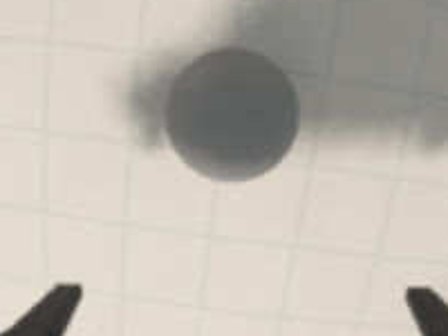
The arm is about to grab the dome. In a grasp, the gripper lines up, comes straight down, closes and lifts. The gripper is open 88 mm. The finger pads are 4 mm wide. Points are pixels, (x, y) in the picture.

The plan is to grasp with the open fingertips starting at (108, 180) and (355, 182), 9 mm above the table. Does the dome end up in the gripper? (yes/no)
no
